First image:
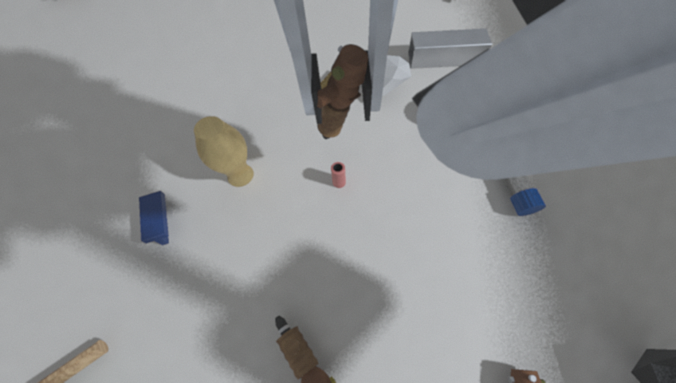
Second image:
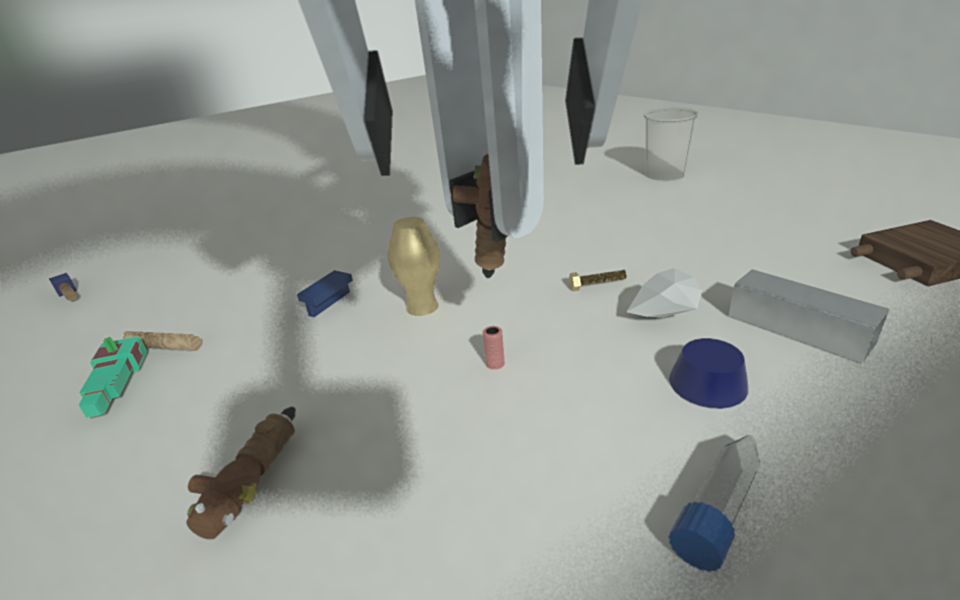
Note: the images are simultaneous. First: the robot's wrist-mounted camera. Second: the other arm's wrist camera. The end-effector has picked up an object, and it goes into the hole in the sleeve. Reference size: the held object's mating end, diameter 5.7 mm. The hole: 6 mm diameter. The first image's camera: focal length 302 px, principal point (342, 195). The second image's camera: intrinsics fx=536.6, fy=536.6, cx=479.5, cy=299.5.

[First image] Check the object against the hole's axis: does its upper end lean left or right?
Right

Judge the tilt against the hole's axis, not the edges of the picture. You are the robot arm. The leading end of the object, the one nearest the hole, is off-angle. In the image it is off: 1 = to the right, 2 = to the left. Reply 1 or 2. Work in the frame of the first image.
2

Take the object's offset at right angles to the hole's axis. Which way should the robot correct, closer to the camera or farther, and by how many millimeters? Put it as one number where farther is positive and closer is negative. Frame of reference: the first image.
-6 mm

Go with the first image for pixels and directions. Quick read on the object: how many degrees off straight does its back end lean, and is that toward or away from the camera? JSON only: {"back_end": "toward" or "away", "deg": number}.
{"back_end": "toward", "deg": 6}
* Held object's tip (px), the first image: (325, 137)
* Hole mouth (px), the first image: (337, 167)
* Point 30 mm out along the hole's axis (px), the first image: (335, 138)
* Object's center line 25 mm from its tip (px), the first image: (335, 109)
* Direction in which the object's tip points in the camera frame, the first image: [-0.24, 0.37, 0.90]
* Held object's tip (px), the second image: (487, 276)
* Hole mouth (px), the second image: (492, 330)
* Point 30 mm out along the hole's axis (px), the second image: (487, 273)
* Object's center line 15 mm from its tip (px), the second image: (490, 251)
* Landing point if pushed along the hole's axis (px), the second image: (491, 321)
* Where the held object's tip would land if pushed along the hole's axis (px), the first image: (328, 161)

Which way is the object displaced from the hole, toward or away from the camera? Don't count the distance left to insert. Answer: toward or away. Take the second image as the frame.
away

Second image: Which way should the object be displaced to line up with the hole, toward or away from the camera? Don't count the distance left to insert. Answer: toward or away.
toward
